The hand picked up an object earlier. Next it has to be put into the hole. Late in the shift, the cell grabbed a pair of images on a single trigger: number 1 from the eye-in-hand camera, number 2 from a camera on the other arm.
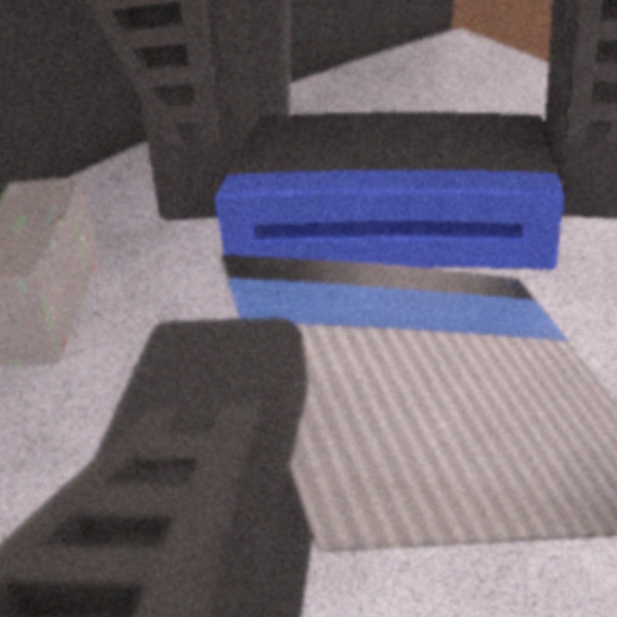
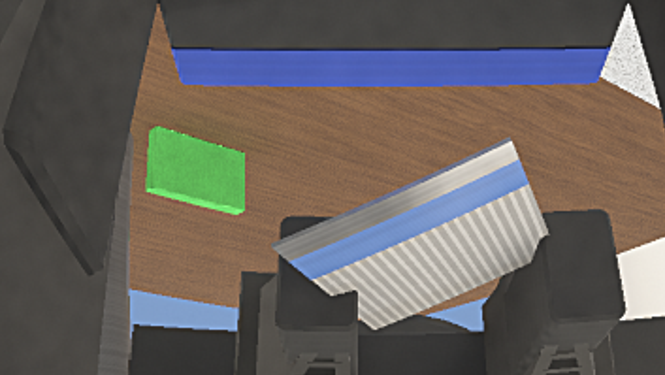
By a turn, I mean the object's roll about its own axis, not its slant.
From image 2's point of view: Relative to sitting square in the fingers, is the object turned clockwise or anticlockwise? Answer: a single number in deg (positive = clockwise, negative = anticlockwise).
-17

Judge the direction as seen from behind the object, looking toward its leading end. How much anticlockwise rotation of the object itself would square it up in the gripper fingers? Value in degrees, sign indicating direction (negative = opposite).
17

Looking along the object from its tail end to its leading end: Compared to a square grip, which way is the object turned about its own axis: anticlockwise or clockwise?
Clockwise
